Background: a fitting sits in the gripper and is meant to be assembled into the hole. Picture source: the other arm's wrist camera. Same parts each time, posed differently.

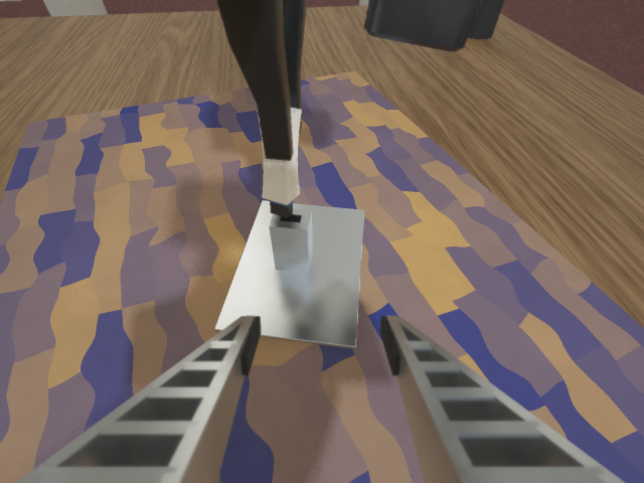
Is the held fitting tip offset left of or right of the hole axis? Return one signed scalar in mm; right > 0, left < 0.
-5
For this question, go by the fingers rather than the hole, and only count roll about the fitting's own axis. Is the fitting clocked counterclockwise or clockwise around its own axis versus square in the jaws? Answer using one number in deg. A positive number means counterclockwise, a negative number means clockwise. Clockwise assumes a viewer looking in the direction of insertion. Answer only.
-19
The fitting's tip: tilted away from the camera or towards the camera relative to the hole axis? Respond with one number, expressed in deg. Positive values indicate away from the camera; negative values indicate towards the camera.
-11
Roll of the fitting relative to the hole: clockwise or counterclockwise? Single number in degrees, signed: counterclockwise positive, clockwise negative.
-19
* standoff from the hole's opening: 3 mm

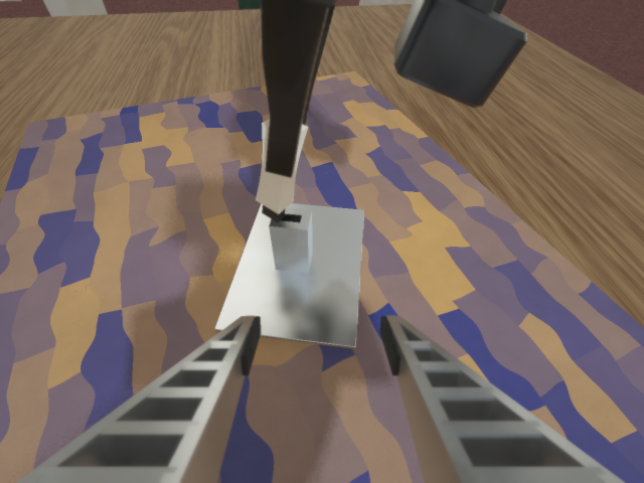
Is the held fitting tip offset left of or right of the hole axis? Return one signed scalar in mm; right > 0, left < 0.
-9
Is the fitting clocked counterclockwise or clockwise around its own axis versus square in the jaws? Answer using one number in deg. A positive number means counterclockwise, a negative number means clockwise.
-24
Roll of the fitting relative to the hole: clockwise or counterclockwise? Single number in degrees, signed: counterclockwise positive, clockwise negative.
-24
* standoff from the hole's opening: 1 mm

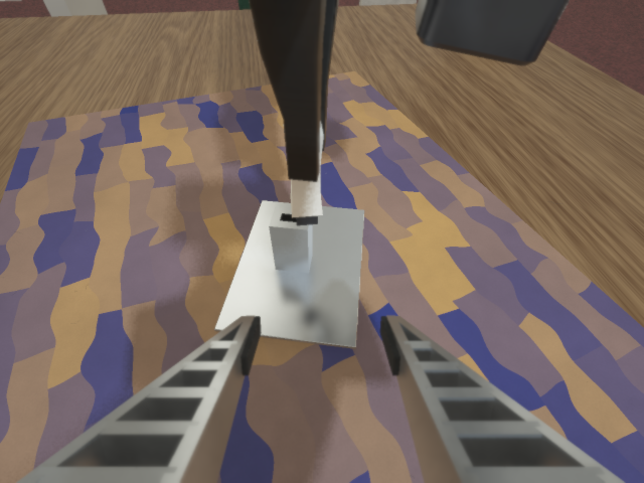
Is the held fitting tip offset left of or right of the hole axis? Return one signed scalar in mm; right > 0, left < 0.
8
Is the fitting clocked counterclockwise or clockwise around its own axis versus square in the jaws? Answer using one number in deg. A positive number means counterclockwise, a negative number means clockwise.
14
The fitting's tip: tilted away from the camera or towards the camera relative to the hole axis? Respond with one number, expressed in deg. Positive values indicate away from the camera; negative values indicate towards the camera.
3
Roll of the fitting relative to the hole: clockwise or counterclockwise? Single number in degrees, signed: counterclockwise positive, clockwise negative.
14
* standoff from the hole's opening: 6 mm

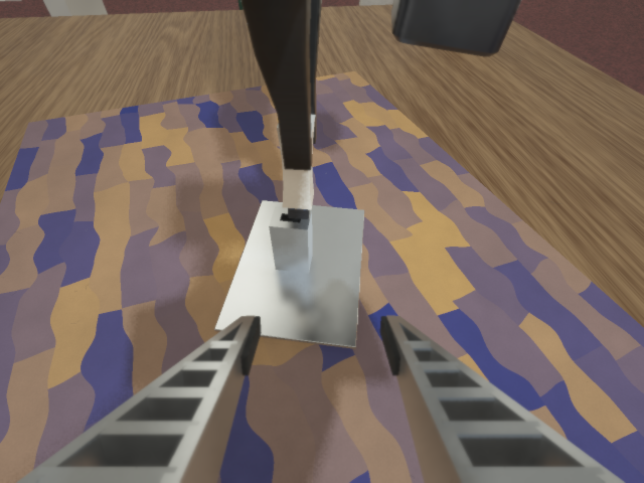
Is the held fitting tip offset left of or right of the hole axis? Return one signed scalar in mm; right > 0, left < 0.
4
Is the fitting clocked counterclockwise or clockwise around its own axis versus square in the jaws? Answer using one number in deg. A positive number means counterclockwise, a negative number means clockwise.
0
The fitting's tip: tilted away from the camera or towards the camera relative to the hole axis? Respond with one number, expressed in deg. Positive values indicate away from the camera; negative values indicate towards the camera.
-1
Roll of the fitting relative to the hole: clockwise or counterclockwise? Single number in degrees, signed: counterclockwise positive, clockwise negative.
3
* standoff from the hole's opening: 2 mm

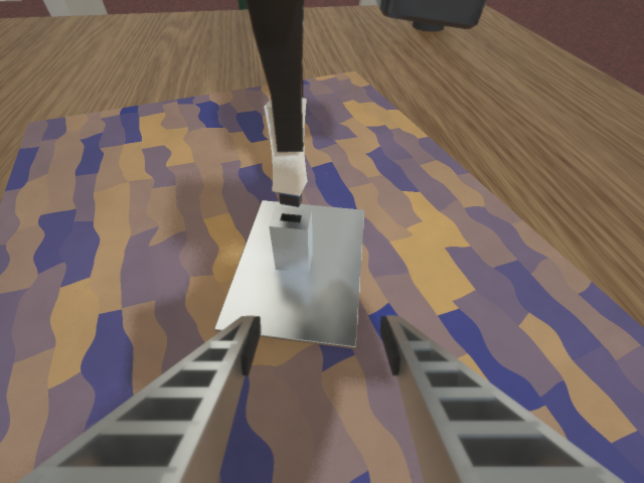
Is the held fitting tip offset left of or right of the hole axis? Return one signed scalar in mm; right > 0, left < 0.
1
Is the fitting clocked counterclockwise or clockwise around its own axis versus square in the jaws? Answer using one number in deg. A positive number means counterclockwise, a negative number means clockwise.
-16
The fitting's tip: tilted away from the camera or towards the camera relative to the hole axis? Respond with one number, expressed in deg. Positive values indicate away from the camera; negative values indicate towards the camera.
-5
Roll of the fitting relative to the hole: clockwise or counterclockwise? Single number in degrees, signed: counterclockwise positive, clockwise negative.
-7
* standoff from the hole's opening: 6 mm

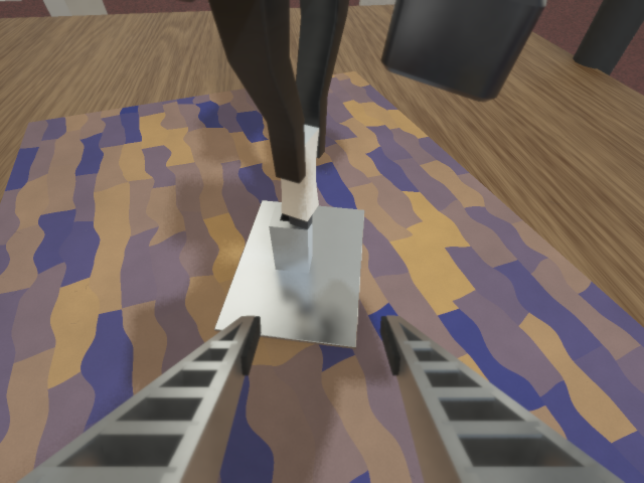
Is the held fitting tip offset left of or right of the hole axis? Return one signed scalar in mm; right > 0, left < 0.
5
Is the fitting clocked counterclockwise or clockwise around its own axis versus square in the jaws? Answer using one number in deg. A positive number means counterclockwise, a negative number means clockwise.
0
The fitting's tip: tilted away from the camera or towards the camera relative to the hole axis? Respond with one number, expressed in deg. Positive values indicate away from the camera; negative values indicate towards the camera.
0
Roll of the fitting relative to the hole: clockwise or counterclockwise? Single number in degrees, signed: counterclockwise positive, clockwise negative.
-17
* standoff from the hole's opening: 0 mm

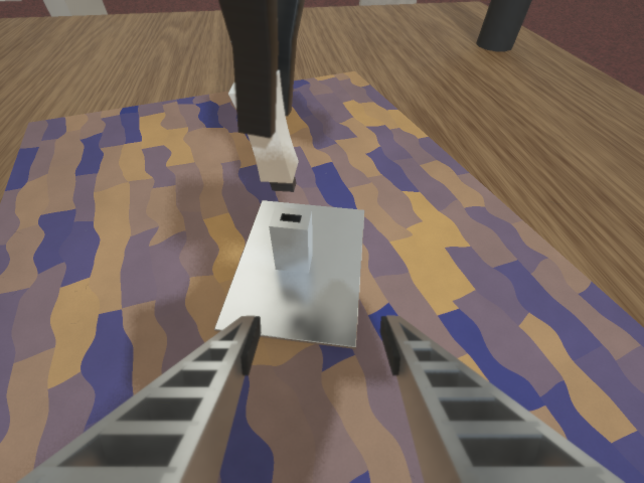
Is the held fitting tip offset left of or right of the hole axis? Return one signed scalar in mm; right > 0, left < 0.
-2
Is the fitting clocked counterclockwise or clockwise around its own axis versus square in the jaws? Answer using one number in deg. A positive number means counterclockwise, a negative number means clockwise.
-1
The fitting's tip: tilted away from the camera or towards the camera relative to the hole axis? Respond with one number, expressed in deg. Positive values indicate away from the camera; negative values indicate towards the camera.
8
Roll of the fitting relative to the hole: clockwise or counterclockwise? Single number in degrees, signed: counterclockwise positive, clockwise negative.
-3
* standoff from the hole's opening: 24 mm

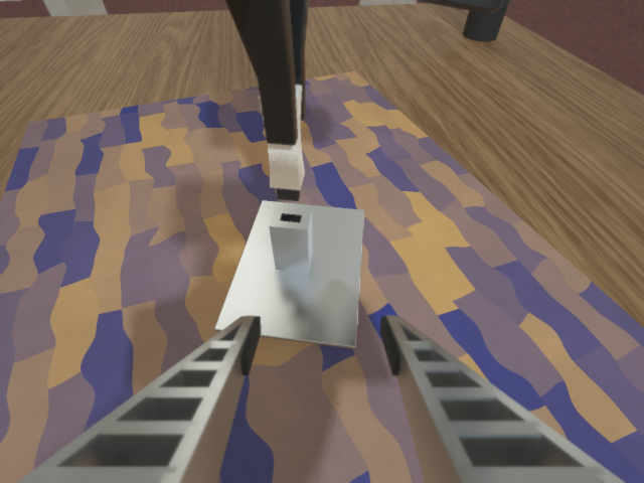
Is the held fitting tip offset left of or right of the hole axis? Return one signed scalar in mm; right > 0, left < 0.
0
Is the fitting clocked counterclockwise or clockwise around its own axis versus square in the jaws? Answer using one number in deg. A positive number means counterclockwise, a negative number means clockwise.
0
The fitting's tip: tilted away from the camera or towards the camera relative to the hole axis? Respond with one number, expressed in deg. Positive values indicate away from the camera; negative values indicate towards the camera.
0
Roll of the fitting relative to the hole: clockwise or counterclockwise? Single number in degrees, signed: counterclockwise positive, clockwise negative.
0
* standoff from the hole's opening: 15 mm
